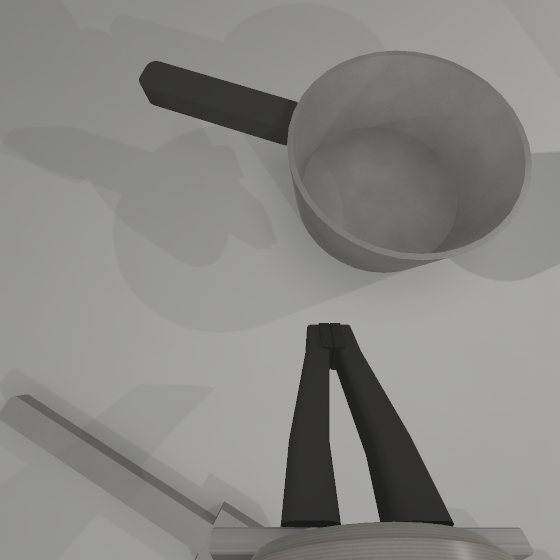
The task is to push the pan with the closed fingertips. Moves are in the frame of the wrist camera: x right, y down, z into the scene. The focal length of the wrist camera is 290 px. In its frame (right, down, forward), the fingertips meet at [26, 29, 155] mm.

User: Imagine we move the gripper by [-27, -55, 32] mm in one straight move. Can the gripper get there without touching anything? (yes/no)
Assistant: yes
